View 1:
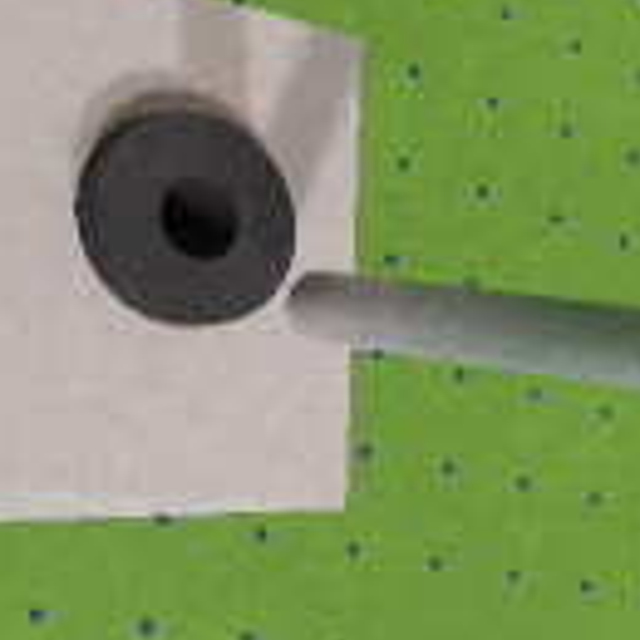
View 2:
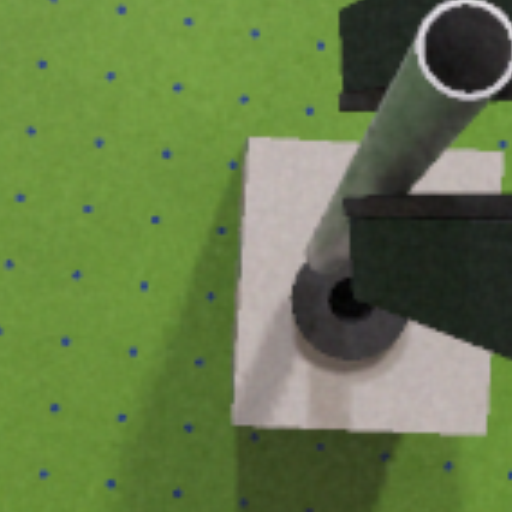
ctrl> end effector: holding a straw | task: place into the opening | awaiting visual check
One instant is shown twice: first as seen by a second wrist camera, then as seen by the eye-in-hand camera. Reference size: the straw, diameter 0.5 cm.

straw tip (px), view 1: (318, 305)
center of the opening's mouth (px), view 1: (200, 218)
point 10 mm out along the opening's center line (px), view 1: (290, 204)
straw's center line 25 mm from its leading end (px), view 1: (568, 337)
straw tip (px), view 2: (325, 253)
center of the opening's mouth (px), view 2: (352, 300)
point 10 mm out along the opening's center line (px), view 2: (359, 308)
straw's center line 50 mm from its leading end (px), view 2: (362, 200)
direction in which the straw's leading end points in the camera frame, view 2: [-0.11, 0.13, 0.99]
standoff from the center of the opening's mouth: 7.6 mm
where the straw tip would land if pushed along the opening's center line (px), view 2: (321, 249)
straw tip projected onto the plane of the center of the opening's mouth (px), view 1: (251, 313)
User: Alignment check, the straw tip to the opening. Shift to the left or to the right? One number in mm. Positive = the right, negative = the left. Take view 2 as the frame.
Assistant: 3.7
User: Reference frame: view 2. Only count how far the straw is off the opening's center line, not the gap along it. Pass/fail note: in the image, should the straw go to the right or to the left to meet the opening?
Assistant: To the right
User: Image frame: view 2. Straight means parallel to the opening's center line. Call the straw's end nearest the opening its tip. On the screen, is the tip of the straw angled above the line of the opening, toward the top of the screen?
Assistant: No
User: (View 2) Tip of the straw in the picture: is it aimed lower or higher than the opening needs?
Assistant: lower
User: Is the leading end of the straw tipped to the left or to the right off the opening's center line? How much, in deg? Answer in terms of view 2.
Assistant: 0°
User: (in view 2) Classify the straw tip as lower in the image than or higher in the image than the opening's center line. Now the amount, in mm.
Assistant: higher, 6.4 mm
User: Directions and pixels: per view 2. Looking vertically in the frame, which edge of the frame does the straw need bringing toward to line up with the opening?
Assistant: The bottom edge
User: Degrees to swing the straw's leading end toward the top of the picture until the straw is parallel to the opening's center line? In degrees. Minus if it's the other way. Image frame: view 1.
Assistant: -9
